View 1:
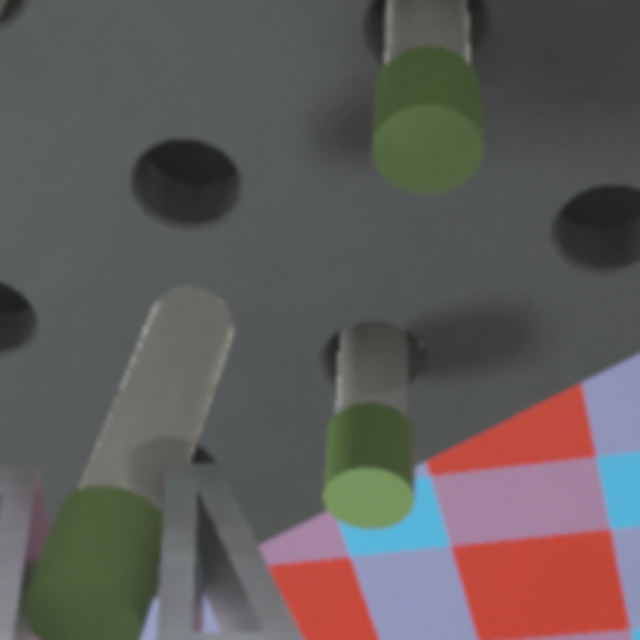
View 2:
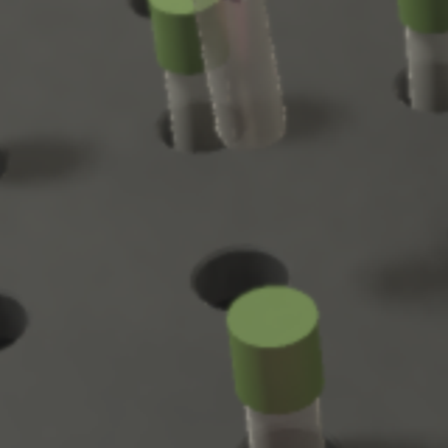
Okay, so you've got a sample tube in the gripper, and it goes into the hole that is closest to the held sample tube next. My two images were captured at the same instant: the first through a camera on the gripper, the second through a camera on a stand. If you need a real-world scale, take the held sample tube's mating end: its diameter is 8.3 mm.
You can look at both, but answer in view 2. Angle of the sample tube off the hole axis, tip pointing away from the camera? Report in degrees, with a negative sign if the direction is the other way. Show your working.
If it were straight, the sample tube would be seen about 53° from end-on
It's seen about 60° from end-on
Its tail end leans 60 - 53 = 7° further from the camera, so its tip points nearer to the camera
=> -7

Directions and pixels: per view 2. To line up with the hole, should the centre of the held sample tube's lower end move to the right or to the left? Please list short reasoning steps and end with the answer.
Tip at (253, 134), hole at (241, 277)
Gap along the axis ≈ 22.9 mm
Pushed straight in, it lands at (269, 280)
Its miss has a component of 27.9 px to the right
Scale that way ≈ 7.96 px/mm
Offset = 27.9 / 7.96 = 3.5 mm
=> left

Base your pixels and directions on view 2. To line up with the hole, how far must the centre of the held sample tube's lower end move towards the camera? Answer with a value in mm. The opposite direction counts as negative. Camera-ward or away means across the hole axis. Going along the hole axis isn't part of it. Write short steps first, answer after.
View 2: tip at (253, 134), hole at (241, 277)
View 1: tip at (194, 316), hole at (187, 185)
Let g be the gap along the axis, d the offset away from view 2's camera, and s the offset to the right in view 2
s ≈ 3.5 mm
In view 2 it looks 16.8 mm out along the axis: 0.77 g + 0.64 d = 16.8
In view 1 it looks 12.6 mm out along the axis: 0.61 g - 0.55 d - 0.57 s = 12.6
Solving: g = 22.8 mm, d = -1.2 mm
=> -1.2

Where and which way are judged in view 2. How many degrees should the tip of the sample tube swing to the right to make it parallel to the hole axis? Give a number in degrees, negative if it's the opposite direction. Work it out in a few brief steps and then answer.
Tip at (253, 134)
10 mm back along its center line: (240, 62)
If it were straight, that would be at (245, 66)
The difference has a component of 5.3 px to the left
At about 8.45 px/mm, that's 5.3 / 8.45 = 0.6 mm
Its tail end leans asin(0.6 / 10) = 3° that way, so its tip points to the right
=> -3
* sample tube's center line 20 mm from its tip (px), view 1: (142, 455)
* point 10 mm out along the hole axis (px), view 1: (176, 241)
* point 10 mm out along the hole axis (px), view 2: (234, 215)
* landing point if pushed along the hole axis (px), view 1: (219, 179)

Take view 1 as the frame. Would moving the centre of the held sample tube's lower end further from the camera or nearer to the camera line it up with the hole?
further

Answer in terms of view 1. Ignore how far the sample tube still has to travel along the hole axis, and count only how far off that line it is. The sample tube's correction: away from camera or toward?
Away from the camera.
